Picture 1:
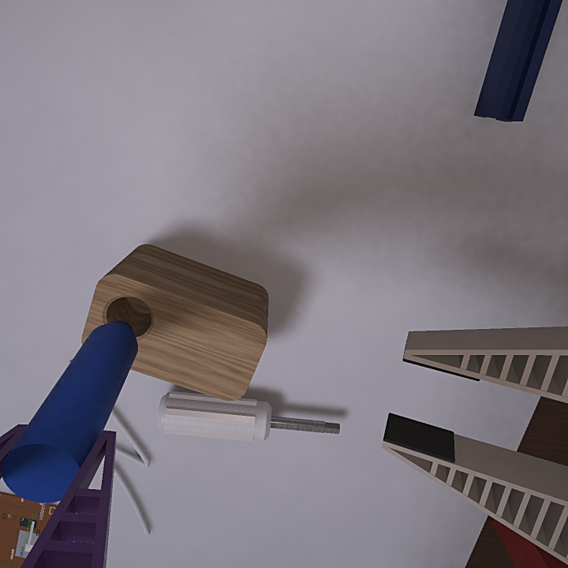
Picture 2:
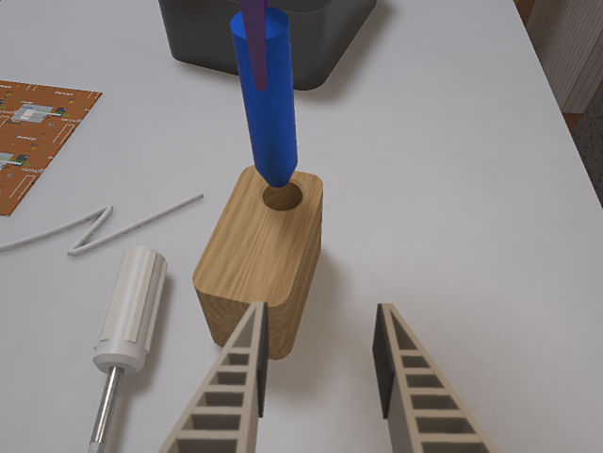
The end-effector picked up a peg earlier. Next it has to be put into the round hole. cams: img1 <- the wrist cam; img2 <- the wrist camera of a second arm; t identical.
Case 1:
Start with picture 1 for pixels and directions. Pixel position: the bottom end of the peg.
(120, 332)
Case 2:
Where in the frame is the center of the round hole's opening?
(128, 318)
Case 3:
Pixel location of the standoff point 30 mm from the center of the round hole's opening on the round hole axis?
(106, 347)
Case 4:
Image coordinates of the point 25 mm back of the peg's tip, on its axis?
(104, 360)
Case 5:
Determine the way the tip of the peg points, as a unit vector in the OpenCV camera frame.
[-0.08, -0.36, 0.93]
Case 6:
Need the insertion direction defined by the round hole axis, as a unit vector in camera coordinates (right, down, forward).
[-0.02, -0.33, 0.94]
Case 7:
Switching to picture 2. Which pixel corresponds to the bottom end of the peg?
(278, 178)
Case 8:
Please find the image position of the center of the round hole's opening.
(282, 193)
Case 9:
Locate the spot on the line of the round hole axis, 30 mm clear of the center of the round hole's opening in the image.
(279, 151)
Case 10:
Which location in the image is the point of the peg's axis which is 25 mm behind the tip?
(274, 143)
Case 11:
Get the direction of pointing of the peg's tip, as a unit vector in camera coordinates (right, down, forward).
[0.04, 0.57, 0.82]
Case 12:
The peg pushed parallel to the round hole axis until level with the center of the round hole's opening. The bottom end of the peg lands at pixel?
(279, 193)
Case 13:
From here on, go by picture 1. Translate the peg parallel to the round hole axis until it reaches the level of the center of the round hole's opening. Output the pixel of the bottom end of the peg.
(128, 322)
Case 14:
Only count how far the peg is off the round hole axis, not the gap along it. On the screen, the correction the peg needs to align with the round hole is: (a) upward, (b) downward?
(a) upward
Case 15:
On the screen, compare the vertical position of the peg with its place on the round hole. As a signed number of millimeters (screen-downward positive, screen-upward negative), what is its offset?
+2 mm
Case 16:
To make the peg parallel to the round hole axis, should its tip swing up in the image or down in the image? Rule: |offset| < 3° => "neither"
neither
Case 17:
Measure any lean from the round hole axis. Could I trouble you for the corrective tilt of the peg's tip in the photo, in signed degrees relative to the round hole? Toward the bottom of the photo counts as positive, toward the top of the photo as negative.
+2°
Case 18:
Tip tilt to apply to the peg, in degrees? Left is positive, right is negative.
-4°
